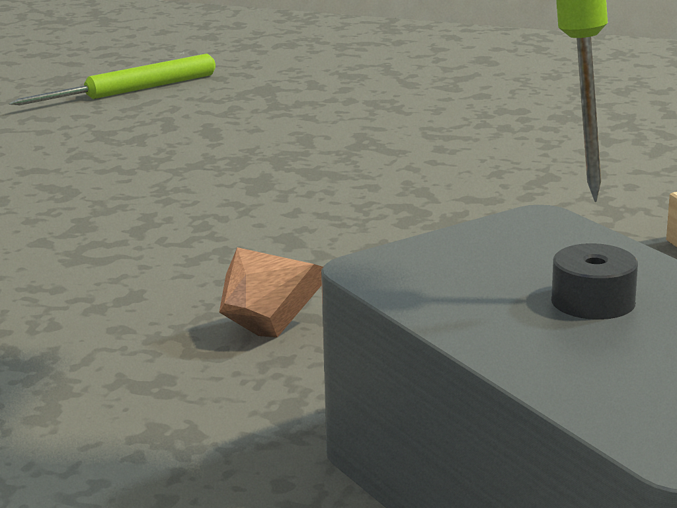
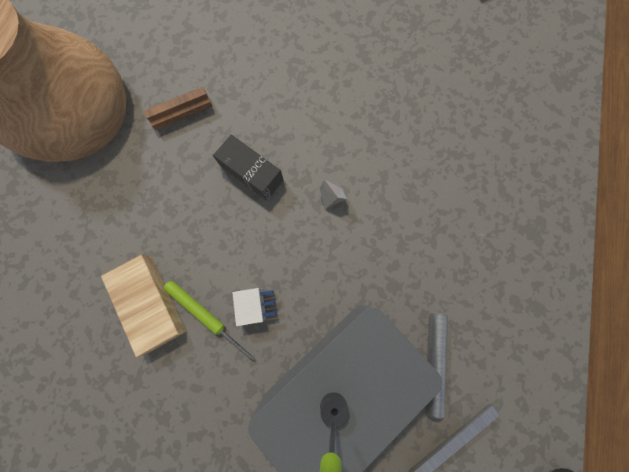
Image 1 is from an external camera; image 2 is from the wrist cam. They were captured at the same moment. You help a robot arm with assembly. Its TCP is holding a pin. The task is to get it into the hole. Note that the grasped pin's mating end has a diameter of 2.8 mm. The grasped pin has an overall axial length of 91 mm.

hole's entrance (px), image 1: (595, 259)
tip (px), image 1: (595, 201)
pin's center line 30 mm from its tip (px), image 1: (584, 51)
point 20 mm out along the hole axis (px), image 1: (600, 164)
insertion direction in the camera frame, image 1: [0.02, 0.92, 0.40]
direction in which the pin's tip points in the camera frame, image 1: [0.12, 0.95, 0.30]
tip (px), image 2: (333, 421)
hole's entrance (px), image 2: (334, 412)
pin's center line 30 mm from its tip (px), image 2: (331, 456)
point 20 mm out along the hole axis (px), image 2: (337, 426)
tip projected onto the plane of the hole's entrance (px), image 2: (332, 413)
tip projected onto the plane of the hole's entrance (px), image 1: (592, 255)

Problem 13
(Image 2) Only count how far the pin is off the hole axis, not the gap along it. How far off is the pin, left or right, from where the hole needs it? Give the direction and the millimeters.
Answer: 1.6 mm left

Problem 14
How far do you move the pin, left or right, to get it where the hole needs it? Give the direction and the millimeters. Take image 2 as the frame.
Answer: 1.6 mm right

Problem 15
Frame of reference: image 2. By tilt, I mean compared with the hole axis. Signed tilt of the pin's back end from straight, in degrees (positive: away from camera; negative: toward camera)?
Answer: +6°

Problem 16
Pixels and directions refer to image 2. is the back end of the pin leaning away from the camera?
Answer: yes

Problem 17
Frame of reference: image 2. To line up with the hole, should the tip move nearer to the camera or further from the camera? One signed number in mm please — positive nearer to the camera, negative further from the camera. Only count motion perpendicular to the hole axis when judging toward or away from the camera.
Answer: 0.3

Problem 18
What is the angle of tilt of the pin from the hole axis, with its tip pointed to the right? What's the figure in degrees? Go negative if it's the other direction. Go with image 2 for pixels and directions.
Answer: 6

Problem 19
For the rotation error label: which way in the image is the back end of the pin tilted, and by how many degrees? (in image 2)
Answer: Left, 6°
